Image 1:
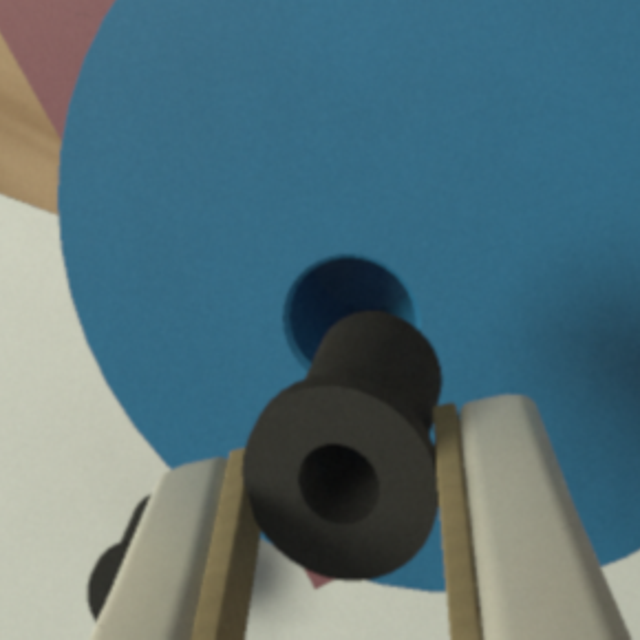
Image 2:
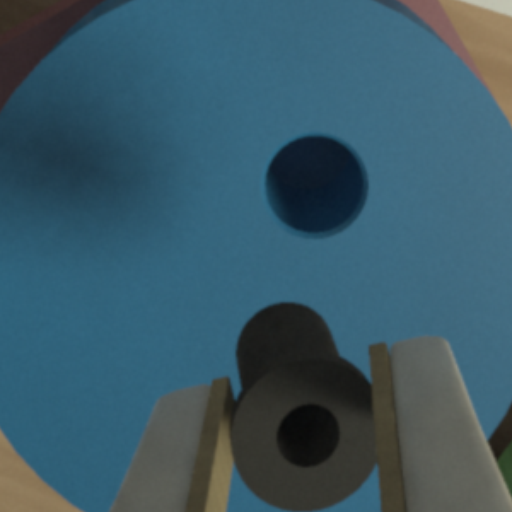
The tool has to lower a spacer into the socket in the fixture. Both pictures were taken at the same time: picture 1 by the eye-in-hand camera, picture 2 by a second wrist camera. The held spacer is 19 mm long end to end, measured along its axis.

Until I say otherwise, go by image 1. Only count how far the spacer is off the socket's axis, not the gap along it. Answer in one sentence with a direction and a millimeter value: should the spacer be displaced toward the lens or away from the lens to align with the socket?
It should be displaced 11 mm away from the lens.
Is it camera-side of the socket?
Yes.
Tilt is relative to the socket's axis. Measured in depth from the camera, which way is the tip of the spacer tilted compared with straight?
Toward the camera
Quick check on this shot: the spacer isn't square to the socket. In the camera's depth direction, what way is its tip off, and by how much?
Toward the camera, 1.7°
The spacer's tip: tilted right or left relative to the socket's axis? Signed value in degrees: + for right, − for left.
5.4
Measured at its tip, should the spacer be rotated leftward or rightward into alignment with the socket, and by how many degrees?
Leftward, 5.4°
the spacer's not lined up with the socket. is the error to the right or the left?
to the right
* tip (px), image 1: (378, 373)
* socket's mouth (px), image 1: (351, 322)
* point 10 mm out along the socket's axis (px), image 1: (343, 361)
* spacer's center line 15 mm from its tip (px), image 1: (348, 457)
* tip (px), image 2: (284, 350)
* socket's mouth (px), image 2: (314, 185)
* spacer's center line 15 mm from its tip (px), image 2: (302, 415)
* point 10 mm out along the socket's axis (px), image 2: (318, 208)
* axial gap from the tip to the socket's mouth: 0.032 m
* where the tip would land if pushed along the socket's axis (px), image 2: (277, 248)
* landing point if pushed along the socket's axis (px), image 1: (399, 245)
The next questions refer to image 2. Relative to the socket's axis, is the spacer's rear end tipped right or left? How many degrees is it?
right, 5.6°
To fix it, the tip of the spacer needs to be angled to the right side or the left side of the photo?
It needs to be angled to the right side.
